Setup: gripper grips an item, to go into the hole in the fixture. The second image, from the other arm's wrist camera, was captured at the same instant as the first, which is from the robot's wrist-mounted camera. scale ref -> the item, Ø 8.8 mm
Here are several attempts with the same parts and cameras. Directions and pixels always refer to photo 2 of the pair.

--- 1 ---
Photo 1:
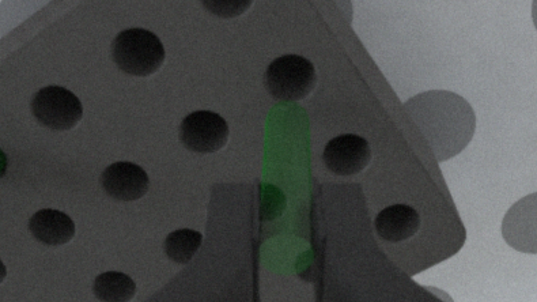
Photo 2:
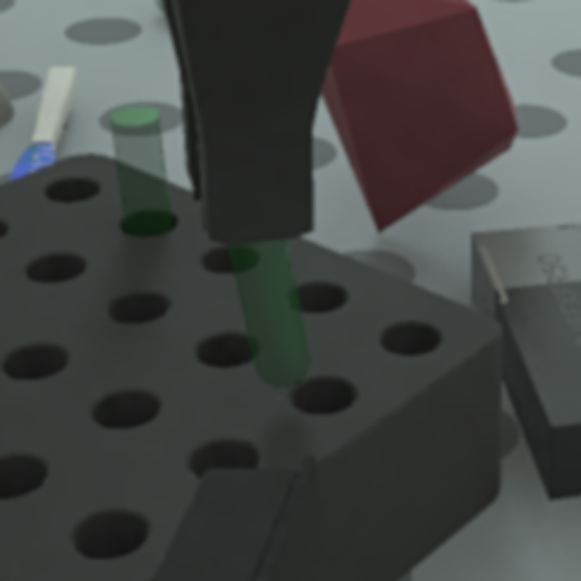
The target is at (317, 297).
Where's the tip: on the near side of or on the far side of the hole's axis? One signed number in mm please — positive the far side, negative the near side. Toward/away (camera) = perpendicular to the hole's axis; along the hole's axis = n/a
-31.5
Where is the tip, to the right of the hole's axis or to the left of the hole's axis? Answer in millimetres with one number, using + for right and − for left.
-6.1
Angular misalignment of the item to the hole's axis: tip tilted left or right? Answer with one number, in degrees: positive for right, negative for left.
6

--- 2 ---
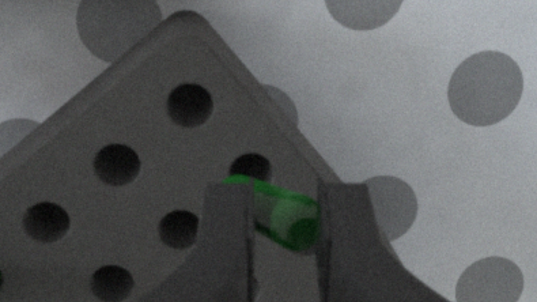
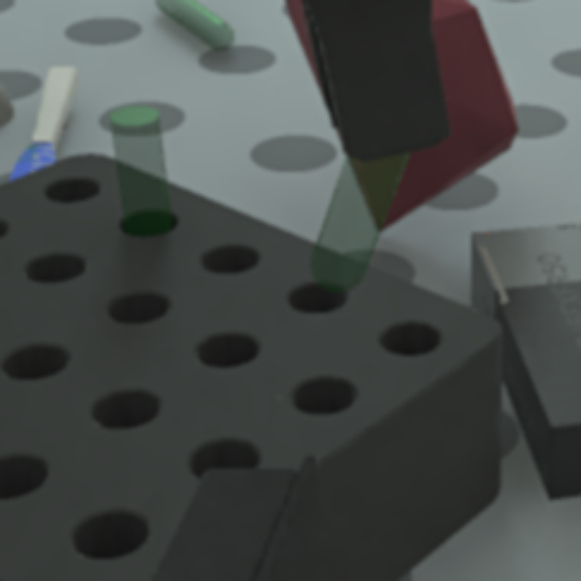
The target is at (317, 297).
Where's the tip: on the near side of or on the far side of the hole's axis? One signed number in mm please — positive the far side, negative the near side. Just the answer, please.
-25.7
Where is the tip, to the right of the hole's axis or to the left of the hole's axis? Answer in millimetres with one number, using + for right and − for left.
2.5
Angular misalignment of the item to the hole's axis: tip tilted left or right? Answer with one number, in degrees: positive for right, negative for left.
-18
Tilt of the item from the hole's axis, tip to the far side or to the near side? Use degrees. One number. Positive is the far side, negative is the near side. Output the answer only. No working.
10

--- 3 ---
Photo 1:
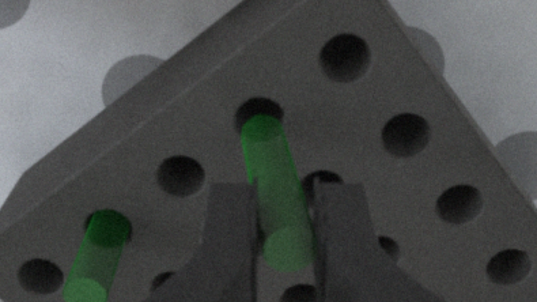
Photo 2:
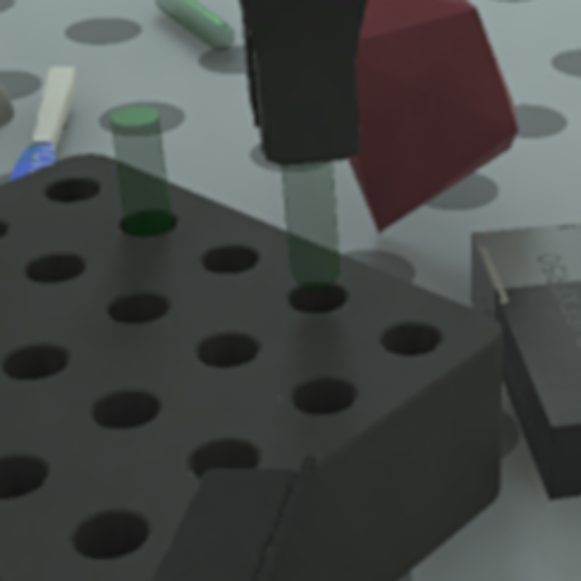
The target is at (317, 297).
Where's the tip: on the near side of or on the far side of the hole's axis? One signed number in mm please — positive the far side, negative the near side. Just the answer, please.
-0.1
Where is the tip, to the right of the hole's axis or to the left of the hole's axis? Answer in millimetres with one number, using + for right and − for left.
0.0
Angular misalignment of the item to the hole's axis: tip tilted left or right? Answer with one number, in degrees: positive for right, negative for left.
1
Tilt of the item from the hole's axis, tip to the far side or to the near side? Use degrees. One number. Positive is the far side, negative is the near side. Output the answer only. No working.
7

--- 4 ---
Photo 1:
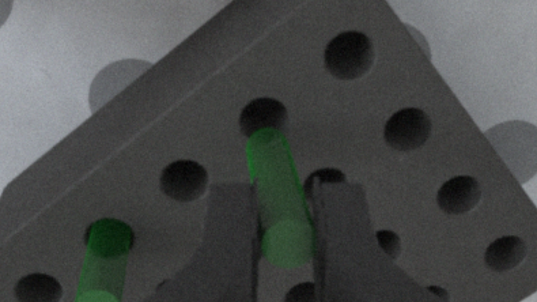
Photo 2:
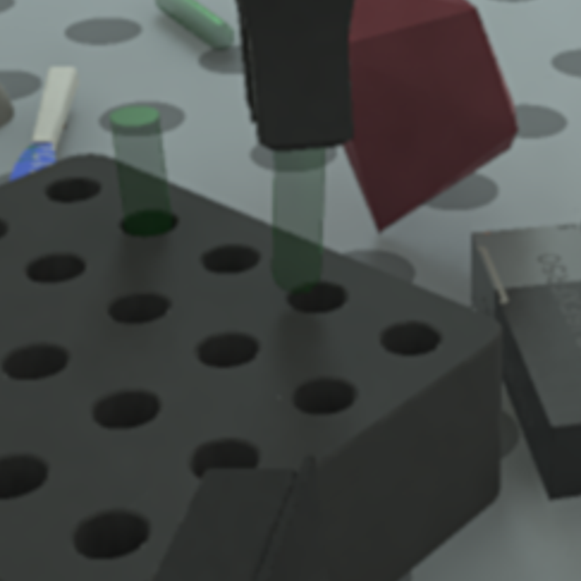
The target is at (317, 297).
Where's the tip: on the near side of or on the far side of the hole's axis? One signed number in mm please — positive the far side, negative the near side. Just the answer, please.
-0.4
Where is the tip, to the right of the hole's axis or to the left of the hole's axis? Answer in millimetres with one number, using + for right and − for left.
-3.7
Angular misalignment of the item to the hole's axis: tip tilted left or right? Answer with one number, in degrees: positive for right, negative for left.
-5
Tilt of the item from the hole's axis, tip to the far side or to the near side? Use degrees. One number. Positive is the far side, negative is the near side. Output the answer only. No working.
-1
